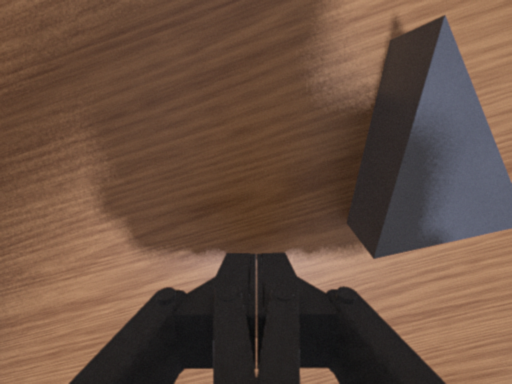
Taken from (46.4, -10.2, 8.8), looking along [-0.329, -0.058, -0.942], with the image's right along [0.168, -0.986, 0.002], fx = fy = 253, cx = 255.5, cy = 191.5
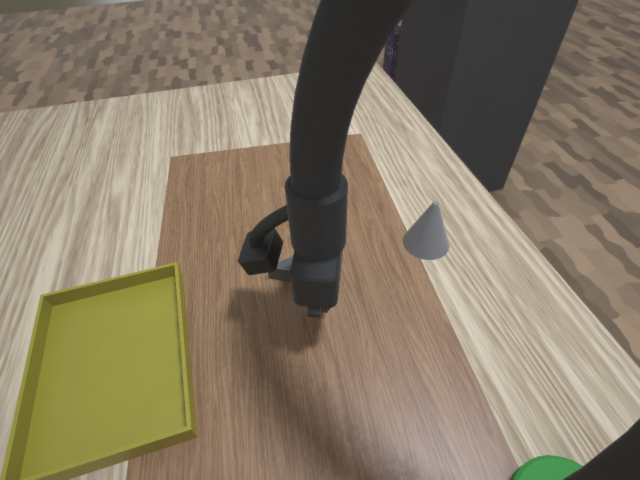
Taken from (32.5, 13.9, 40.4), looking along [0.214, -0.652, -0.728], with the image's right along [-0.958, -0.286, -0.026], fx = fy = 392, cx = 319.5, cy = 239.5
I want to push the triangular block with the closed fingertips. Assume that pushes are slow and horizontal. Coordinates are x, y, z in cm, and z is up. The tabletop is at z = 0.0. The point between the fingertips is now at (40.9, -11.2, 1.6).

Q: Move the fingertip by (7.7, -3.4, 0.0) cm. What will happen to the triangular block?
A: It slides, and turns clockwise by about 20° (seen from above).

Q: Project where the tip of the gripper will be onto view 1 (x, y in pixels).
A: (440, 43)
